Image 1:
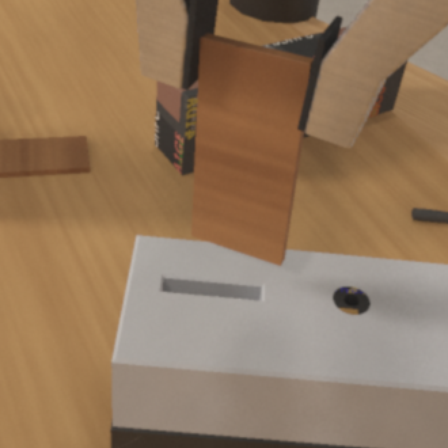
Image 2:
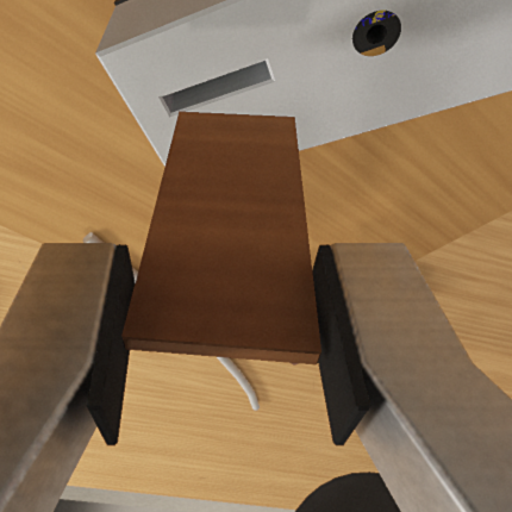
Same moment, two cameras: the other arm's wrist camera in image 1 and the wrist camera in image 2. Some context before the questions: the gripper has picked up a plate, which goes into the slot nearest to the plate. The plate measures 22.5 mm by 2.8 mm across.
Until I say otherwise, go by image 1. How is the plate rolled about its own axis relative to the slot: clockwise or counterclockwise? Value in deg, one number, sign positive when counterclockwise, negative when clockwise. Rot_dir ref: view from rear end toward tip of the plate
-22.1
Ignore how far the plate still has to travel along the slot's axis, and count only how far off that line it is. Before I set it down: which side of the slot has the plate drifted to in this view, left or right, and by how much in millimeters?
Right, 4.6 millimeters
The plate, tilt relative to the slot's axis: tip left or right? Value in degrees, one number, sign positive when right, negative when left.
2.1
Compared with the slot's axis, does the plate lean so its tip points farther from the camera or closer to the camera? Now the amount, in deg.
Closer, 3.8°
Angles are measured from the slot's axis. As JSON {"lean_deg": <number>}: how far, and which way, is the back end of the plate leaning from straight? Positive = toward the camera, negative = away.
{"lean_deg": -3.8}
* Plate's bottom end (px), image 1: (237, 248)
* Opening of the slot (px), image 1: (212, 287)
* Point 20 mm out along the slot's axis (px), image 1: (220, 227)
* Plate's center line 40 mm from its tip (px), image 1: (252, 94)
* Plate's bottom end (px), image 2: (236, 119)
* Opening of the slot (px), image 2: (215, 89)
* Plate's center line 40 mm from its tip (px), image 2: (224, 282)
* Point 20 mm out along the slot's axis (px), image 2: (214, 145)
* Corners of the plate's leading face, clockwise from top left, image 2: (179, 110), (294, 116), (292, 128), (179, 122)
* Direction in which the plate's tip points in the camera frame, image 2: [0.08, -0.68, 0.73]
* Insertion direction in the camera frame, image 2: [0.03, -0.72, 0.69]
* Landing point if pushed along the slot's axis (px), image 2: (235, 82)
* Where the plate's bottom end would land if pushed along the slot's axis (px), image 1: (231, 289)
